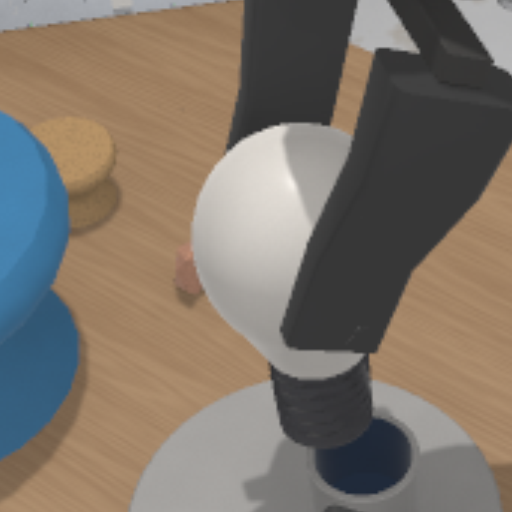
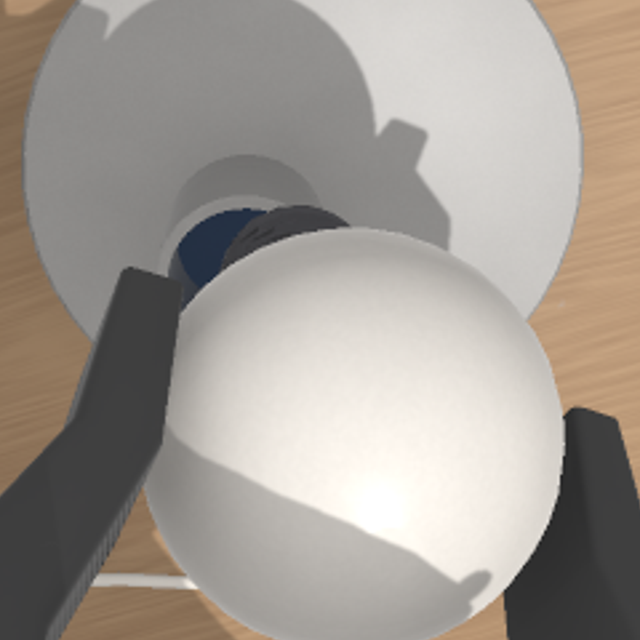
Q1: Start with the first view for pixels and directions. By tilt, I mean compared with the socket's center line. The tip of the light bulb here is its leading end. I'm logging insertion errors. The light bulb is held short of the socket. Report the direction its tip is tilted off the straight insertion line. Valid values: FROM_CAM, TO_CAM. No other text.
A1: TO_CAM

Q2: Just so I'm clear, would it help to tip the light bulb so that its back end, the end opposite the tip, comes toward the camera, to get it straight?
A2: Yes

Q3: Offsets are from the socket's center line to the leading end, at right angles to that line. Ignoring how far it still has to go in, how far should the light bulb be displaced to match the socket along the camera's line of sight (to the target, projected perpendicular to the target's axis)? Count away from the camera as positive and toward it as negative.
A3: -4 mm

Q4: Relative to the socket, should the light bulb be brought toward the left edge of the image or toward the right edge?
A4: It should be brought toward the right edge.

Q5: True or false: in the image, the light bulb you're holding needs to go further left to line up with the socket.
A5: False

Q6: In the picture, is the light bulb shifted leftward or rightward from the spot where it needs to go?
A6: It's shifted leftward.
